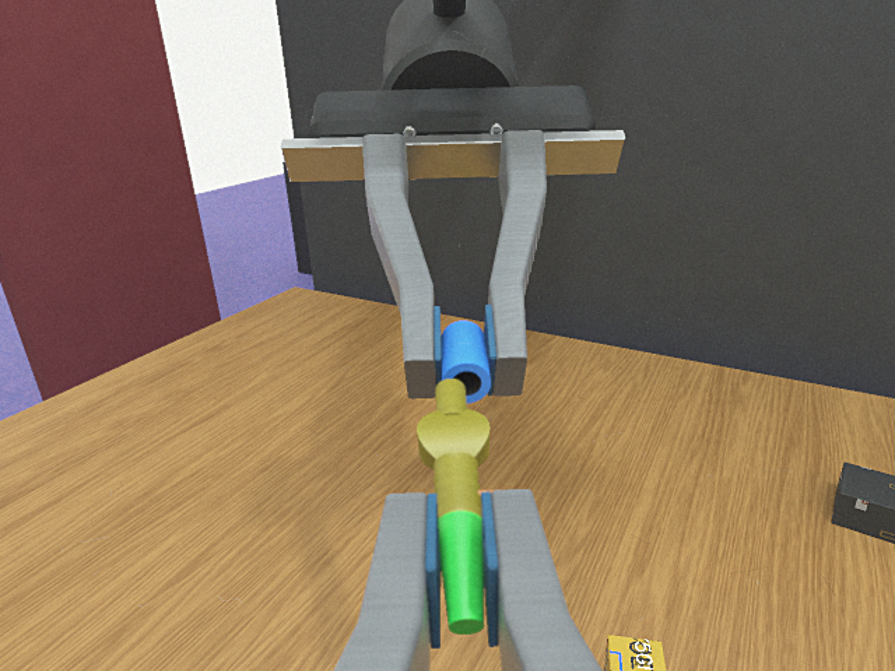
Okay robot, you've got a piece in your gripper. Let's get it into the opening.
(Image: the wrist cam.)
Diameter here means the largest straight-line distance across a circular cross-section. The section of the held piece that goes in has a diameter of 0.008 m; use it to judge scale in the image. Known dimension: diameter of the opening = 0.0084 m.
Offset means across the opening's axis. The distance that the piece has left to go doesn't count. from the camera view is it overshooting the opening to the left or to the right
to the left
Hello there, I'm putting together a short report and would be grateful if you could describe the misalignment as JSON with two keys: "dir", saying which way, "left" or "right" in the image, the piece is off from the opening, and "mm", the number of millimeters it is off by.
{"dir": "left", "mm": 4}
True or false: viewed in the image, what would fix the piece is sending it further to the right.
True
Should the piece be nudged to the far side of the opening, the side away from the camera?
Yes
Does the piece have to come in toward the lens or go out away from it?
out
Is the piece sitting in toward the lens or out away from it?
in
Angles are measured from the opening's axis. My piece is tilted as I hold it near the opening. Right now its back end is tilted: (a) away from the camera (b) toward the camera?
a
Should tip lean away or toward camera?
away
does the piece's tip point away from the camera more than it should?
no
